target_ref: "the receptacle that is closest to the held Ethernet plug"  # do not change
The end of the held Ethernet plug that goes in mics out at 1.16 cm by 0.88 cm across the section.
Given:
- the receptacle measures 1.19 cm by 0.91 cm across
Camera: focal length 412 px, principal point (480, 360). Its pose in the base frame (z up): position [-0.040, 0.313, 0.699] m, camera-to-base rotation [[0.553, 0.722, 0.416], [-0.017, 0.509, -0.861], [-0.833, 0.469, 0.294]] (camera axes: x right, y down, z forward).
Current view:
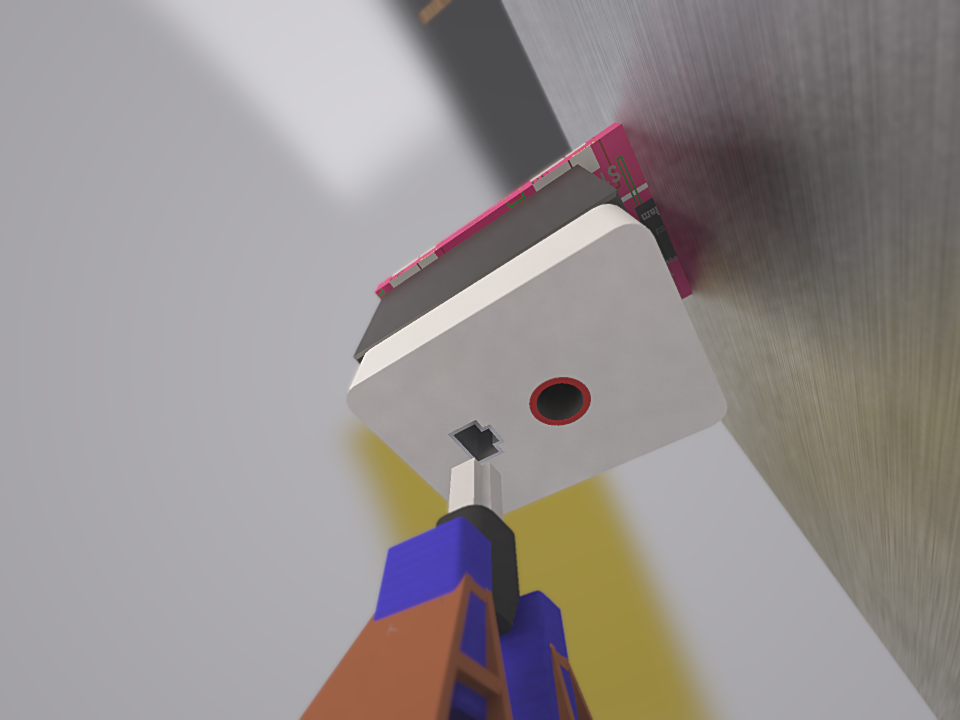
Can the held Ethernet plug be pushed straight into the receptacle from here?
Yes. It's lined up and straight, so guide it straight in.
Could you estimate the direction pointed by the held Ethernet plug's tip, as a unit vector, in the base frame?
[-0.03, -1.00, 0.00]
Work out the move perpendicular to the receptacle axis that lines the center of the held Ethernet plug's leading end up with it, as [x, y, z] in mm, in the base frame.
[0.1, 0.0, 0.1]
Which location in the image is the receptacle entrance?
(476, 443)
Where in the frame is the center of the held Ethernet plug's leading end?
(476, 476)
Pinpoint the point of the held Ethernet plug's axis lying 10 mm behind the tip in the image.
(476, 510)
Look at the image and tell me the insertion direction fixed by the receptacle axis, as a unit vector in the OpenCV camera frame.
[0.00, -0.53, 0.85]
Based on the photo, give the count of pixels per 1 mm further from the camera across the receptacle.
2.7
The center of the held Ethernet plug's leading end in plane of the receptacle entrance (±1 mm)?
No
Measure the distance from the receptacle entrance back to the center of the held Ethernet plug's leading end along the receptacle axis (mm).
11.6 mm
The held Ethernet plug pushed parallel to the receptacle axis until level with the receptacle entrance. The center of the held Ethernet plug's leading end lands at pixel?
(476, 443)
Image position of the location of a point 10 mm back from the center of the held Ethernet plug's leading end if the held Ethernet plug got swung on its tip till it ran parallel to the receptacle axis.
(476, 510)
